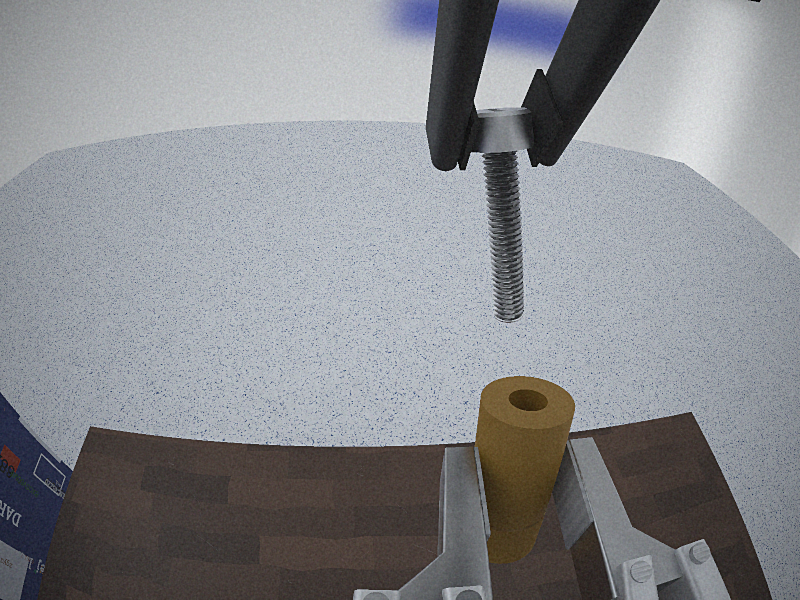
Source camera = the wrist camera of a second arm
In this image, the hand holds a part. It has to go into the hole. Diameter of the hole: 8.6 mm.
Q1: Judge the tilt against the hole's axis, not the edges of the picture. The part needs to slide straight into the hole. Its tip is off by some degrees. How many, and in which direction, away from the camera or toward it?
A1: 12 degrees, away from the camera.

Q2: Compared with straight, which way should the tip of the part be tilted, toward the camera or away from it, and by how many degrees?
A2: Toward the camera, 12°

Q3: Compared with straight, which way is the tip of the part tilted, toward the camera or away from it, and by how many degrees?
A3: Away from the camera, 12°

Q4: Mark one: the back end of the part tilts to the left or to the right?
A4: left

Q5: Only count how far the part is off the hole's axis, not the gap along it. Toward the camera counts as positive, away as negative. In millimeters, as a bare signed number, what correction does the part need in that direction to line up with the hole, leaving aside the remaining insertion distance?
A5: 22.7

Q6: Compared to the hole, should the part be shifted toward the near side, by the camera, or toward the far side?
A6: Toward the near side, 22.7 mm.

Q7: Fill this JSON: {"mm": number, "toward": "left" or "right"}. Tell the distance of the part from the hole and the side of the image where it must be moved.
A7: {"mm": 7.2, "toward": "right"}

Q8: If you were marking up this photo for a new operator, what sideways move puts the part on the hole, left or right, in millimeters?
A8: Right, 7.2 mm
